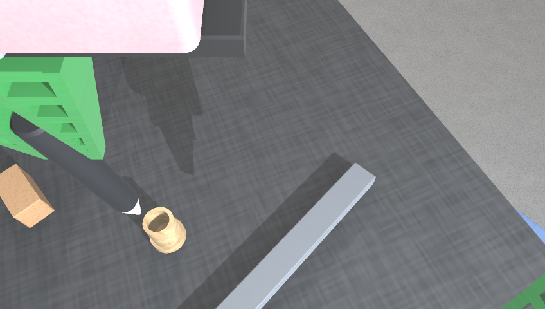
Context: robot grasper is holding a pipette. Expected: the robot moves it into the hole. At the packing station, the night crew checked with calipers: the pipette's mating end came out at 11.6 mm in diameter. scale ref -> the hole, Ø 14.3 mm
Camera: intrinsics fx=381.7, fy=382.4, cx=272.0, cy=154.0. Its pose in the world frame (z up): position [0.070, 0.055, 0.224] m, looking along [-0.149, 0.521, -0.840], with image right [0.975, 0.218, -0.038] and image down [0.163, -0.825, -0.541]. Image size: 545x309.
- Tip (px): (139, 212)
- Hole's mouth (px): (157, 221)
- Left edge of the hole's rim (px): (146, 221)
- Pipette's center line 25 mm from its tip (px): (121, 197)
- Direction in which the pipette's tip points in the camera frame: [0.00, 0.42, 0.91]
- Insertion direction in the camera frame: [0.04, 0.54, 0.84]
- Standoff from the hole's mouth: 0.043 m
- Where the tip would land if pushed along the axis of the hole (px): (162, 241)
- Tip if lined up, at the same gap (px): (134, 189)

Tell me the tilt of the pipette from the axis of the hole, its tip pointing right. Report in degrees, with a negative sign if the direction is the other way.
-2

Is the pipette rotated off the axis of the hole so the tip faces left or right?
Left

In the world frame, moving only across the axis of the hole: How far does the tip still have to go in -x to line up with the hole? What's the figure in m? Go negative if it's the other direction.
0.008

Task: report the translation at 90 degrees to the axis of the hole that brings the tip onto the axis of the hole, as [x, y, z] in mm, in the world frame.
[-7.9, 12.2, 0.0]

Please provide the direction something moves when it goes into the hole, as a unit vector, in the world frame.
[0.00, 0.00, -1.00]

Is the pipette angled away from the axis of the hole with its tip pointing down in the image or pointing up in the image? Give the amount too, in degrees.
8° up

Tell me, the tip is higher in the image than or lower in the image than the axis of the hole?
Lower

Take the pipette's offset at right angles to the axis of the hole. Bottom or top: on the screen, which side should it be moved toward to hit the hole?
top

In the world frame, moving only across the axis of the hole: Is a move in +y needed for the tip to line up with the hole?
Yes
